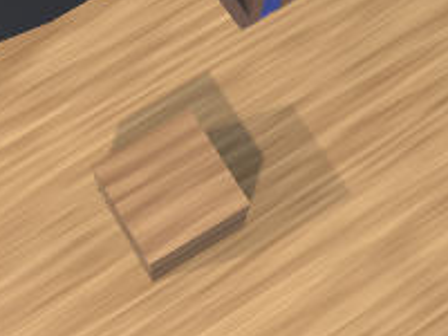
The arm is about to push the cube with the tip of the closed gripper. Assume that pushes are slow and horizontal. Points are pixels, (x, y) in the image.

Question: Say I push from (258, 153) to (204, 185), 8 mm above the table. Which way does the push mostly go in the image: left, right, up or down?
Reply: left

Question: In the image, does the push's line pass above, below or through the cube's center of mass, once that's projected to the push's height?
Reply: Through it

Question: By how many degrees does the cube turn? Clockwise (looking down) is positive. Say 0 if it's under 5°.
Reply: 0
